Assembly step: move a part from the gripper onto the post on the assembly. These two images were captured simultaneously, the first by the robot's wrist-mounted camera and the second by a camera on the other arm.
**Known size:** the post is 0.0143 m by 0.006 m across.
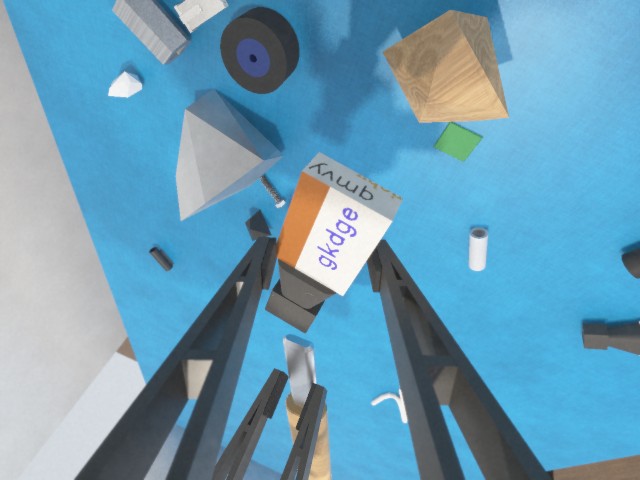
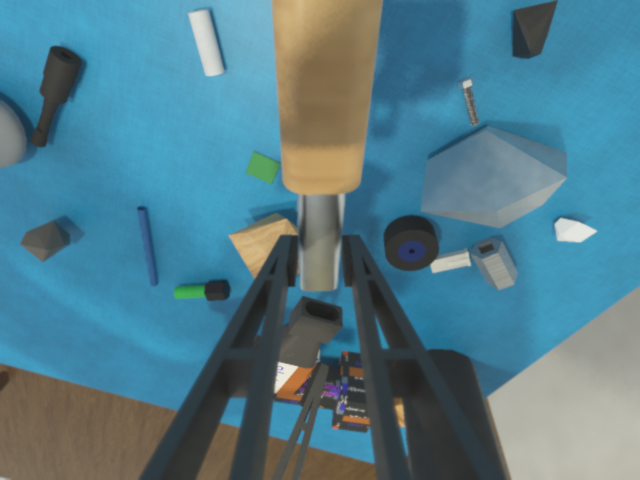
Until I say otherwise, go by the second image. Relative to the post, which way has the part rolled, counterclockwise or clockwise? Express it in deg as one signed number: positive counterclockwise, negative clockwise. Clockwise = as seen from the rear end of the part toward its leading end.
4

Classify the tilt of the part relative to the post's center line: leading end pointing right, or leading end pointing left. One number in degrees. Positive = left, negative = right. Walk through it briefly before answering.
Leading end at (322, 311)
50 mm back along its center line: (280, 365)
If it were straight, that would be at (320, 365)
The difference has a component of 39.1 px left
At about 1.99 px/mm, that's 39.1 / 1.99 = 19.6 mm
Its rear end leans asin(19.6 / 50) = 23° that way, so its leading end points right
Final answer: -23

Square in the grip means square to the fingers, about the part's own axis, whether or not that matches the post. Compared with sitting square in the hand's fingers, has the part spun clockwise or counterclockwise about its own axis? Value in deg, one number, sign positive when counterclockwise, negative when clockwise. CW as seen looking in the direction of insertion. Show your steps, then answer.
Across its leading end, its midline runs from (301, 305) to (342, 316)
Square in the fingers, that would run from (303, 298) to (341, 323)
So it's rolled about 23° clockwise
Final answer: -23

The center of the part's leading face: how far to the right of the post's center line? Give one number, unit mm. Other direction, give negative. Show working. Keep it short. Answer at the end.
Leading end at (322, 311), post at (318, 286)
Gap along the axis ≈ 16.6 mm
Pushed straight on, it lands at (323, 286)
Its miss has a component of 4.9 px right
Scale that way ≈ 2.64 px/mm
Offset = 4.9 / 2.64 = 1.9 mm
Final answer: 1.9

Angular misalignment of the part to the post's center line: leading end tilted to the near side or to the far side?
Far side

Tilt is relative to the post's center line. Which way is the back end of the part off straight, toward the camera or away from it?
Toward the camera, by 3°.
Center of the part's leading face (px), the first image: (290, 312)
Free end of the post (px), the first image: (297, 340)
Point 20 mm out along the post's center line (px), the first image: (293, 307)
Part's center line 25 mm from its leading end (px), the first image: (308, 276)
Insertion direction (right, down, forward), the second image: [0.02, -0.69, -0.72]
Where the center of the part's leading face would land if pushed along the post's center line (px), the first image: (294, 339)
